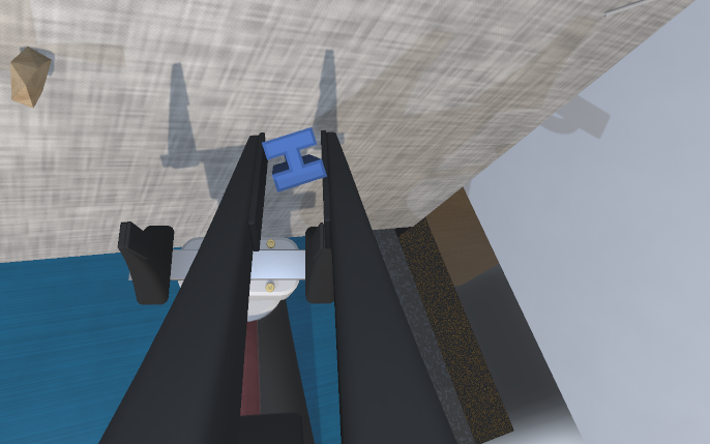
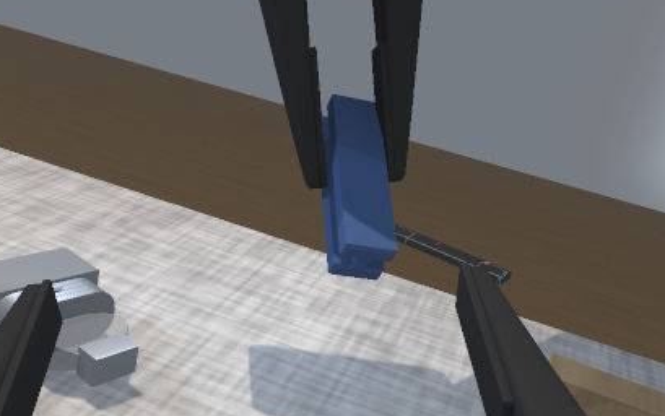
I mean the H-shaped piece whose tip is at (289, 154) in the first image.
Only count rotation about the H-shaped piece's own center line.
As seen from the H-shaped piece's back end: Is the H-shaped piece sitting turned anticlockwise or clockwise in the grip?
anticlockwise
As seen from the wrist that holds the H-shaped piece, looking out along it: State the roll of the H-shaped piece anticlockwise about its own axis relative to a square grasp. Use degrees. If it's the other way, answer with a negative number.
15
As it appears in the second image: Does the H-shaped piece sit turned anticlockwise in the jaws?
no
